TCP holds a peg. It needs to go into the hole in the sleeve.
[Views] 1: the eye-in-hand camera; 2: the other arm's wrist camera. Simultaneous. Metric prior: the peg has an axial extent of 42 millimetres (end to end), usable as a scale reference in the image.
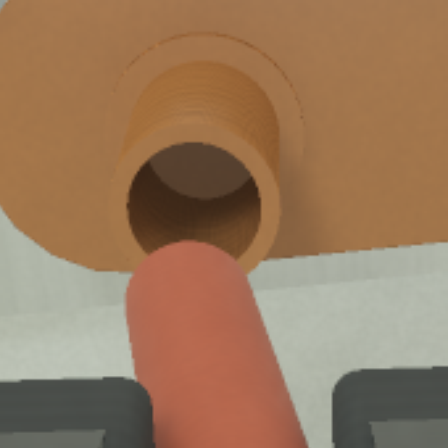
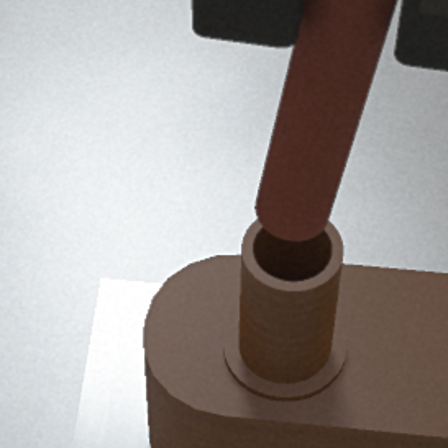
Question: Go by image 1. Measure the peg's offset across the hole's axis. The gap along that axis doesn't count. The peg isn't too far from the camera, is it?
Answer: Yes, it is.

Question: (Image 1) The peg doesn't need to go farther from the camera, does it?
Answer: No, it doesn't.

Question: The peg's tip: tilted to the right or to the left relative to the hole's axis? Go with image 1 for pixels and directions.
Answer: Left

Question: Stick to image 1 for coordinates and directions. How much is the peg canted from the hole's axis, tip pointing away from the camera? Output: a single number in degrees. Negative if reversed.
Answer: 1.7
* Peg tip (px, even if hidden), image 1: [188, 301]
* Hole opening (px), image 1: [194, 209]
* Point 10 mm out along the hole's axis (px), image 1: [188, 250]
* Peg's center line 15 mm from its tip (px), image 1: [207, 377]
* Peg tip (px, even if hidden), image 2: [291, 212]
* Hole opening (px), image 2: [292, 248]
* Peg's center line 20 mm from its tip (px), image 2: [323, 97]
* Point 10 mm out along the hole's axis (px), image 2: [296, 197]
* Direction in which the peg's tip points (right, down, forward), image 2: [-0.11, 0.44, 0.89]
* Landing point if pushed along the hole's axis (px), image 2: [287, 269]
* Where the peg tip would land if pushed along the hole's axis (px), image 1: [194, 252]
